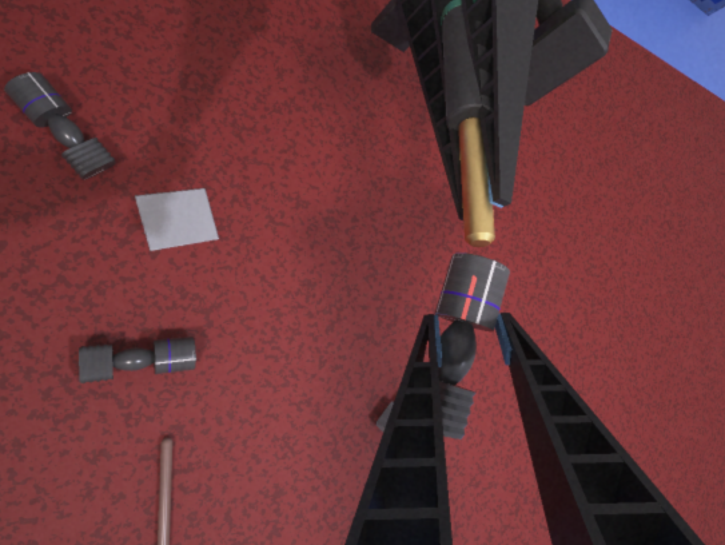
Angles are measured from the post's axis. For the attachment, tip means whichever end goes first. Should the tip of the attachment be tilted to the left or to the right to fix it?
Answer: The tip should be tilted to the left.

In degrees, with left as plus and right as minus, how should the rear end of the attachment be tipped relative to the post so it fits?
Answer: -19°

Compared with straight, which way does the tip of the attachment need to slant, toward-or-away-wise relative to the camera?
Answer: Away from the camera
